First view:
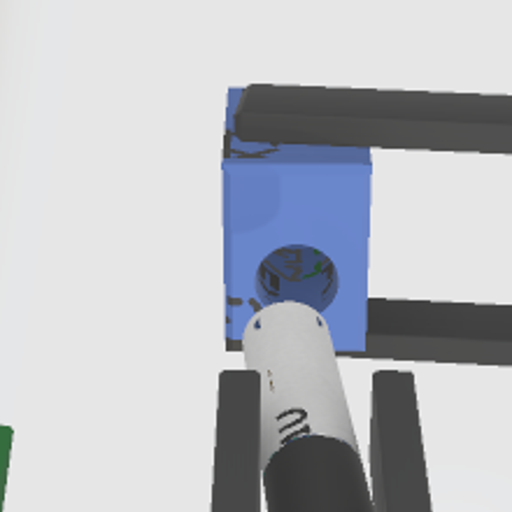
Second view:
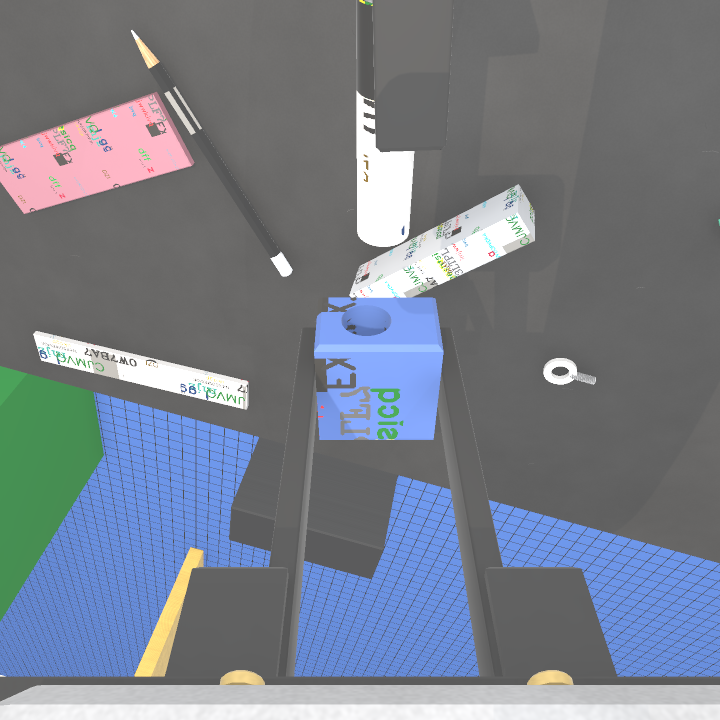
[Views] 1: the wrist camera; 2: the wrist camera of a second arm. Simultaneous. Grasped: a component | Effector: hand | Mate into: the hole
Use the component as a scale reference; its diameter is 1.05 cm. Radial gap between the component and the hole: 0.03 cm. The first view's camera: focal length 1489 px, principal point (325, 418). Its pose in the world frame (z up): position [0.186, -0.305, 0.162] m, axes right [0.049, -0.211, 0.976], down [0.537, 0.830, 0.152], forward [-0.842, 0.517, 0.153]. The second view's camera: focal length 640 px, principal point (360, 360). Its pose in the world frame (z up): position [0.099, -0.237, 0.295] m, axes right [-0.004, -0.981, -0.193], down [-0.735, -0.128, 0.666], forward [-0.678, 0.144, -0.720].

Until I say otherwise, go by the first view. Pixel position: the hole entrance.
(296, 282)
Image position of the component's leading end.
(285, 338)
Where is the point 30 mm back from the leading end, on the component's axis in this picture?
(314, 480)
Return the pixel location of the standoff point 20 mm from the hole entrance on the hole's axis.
(298, 357)
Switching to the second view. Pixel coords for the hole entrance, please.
(366, 320)
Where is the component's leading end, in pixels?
(383, 232)
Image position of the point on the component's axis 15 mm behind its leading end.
(385, 165)
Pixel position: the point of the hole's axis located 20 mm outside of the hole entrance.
(366, 241)
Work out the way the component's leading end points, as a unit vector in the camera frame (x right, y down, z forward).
[0.00, 0.68, 0.73]
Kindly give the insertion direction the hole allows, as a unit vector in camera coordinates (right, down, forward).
[0.00, 0.75, 0.66]
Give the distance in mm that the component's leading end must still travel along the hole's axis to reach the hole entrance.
21.2 mm
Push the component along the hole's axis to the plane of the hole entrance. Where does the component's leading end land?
(380, 315)
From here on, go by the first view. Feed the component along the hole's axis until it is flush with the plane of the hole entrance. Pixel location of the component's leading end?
(285, 260)
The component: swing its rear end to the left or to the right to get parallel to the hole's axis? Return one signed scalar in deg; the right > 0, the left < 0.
-5
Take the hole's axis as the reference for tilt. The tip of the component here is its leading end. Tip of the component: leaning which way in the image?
Left
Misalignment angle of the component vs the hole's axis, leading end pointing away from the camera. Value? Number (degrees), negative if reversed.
0
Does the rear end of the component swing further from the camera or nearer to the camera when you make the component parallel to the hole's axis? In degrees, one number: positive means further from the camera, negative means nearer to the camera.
0
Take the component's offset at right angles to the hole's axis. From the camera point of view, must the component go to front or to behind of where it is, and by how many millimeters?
To behind, 3.3 mm
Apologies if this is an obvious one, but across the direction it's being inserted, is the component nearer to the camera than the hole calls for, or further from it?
nearer
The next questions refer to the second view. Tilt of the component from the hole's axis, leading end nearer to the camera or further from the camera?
Further
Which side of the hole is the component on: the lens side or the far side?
the far side
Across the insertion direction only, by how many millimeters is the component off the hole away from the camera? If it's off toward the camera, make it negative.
+1.6 mm
